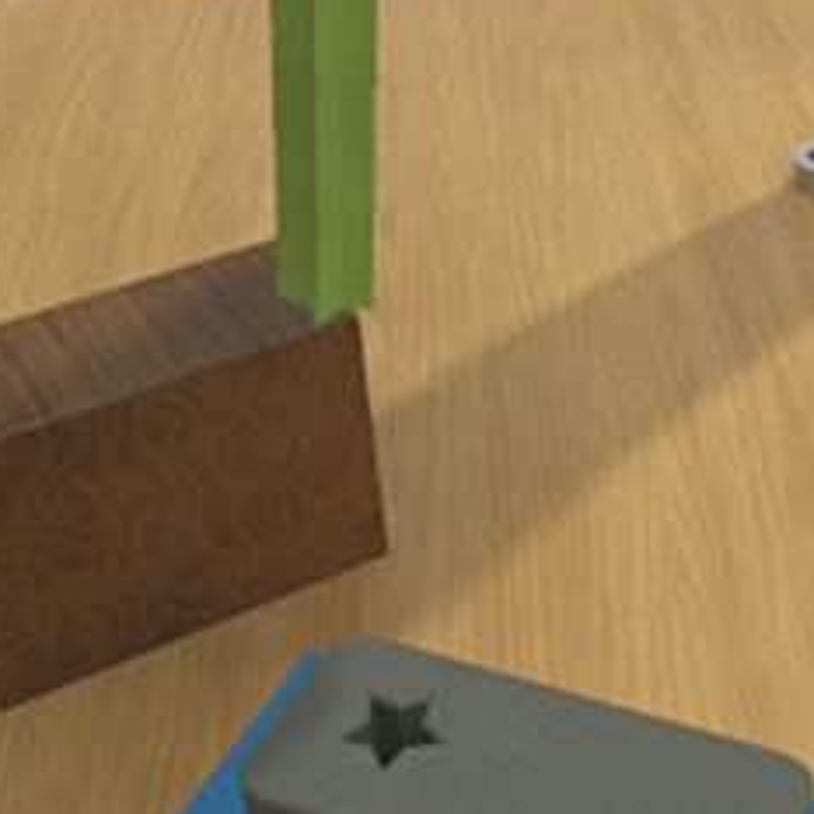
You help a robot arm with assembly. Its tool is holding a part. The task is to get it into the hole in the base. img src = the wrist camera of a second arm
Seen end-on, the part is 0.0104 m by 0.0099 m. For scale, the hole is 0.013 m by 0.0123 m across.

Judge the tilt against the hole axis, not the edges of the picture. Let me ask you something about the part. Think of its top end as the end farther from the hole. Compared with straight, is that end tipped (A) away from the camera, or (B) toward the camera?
B

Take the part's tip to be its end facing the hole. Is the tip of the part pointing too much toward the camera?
No

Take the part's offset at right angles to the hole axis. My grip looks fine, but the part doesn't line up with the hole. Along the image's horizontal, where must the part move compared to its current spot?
To the right of it.

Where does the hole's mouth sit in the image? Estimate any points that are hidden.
(392, 726)

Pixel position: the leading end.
(329, 293)

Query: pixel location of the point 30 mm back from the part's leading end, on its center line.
(327, 64)

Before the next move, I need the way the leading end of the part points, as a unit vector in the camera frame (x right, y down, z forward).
[-0.12, 0.76, 0.64]

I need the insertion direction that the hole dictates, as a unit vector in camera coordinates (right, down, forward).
[0.01, 0.84, 0.54]

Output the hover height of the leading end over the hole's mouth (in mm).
67.7 mm

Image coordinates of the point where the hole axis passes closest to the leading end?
(335, 290)

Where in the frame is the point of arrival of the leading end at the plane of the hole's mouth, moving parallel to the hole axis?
(387, 729)

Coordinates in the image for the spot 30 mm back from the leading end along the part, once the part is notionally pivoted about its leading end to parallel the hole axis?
(296, 43)
